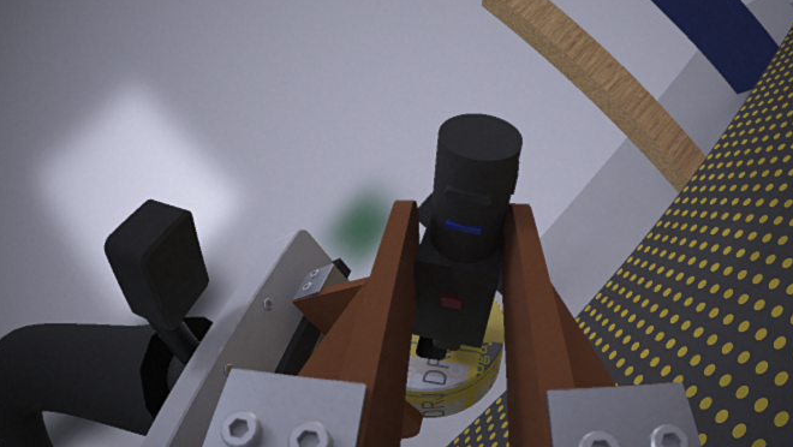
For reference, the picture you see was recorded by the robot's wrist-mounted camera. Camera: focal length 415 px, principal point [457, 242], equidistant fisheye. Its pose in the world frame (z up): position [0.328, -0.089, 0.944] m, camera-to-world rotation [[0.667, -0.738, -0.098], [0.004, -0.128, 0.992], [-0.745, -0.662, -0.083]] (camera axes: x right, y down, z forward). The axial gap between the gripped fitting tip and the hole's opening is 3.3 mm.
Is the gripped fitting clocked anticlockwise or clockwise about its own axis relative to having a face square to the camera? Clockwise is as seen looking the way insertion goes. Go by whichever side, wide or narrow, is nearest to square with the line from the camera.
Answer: clockwise
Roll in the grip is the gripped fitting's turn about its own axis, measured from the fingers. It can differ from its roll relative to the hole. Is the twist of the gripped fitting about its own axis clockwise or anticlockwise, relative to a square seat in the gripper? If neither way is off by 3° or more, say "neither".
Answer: clockwise
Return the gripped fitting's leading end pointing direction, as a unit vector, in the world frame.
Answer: [-0.69, 0.55, -0.47]
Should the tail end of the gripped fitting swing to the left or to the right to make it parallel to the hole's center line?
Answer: left
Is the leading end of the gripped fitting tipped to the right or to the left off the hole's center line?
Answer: left
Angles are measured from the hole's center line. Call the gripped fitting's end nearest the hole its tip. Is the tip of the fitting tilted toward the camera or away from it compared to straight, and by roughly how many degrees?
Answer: Away from the camera, 2°
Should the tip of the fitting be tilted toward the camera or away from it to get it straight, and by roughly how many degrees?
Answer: Toward the camera, 2°
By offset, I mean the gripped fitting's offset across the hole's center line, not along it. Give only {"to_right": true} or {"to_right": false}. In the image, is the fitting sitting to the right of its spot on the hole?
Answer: {"to_right": true}
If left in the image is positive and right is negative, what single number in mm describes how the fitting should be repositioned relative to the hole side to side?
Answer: +4.3 mm
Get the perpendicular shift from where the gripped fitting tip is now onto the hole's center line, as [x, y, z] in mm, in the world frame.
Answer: [-2.8, -0.1, 3.3]
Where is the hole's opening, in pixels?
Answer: [434, 336]
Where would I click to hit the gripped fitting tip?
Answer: [450, 329]
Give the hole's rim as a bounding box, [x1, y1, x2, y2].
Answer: [413, 314, 454, 361]
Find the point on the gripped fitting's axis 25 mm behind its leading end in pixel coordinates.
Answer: [460, 264]
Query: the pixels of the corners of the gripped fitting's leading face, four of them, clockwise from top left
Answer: [442, 308], [466, 313], [458, 352], [432, 346]
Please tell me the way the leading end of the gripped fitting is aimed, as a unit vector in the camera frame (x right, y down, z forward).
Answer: [-0.11, 0.75, 0.65]
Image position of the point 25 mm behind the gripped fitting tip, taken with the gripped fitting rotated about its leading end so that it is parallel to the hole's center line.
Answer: [451, 262]
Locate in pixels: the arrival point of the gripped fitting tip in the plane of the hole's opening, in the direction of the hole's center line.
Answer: [450, 337]
